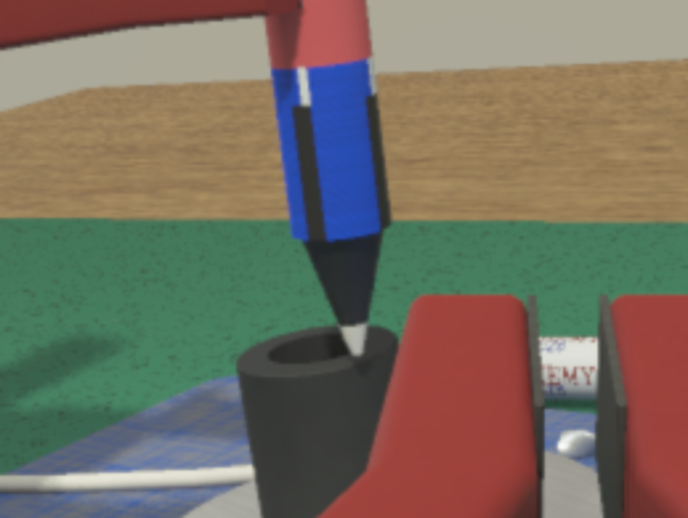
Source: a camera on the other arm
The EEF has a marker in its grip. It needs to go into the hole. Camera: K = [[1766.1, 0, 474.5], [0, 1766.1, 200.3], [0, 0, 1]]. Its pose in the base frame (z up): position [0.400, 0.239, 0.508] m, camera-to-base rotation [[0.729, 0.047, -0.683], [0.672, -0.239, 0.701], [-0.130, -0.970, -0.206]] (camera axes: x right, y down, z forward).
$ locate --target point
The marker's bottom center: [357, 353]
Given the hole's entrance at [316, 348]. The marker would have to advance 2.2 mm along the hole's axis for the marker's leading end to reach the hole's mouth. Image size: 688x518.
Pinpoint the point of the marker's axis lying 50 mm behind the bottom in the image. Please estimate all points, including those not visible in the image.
[320, 50]
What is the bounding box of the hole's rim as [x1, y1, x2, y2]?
[267, 332, 366, 364]
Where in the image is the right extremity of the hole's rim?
[366, 340]
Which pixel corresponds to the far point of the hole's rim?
[315, 335]
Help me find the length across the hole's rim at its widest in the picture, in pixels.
100 px
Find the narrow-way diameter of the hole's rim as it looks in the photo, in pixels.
27 px
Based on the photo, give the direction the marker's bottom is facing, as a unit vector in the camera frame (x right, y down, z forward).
[0.10, 0.98, 0.18]
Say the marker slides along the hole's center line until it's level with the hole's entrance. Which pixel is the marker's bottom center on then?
[359, 366]
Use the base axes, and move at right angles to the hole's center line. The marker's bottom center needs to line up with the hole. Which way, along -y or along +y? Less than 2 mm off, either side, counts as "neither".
+y
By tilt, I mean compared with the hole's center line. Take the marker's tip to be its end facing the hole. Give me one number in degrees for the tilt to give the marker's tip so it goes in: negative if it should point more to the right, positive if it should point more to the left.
-2°
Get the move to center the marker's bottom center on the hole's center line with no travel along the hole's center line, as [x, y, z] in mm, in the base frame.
[-15.4, 4.6, 0.0]
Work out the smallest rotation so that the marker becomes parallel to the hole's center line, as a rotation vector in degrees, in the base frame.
[2, 0, 0]
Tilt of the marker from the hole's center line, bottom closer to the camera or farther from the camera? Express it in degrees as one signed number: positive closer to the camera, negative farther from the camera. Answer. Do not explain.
1
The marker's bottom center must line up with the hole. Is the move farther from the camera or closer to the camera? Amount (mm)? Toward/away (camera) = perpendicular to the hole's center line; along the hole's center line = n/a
farther, 14.7 mm
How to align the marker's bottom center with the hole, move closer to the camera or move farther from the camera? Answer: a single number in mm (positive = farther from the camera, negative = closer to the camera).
14.7
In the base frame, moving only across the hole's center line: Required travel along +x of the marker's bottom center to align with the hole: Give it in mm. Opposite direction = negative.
-15.4
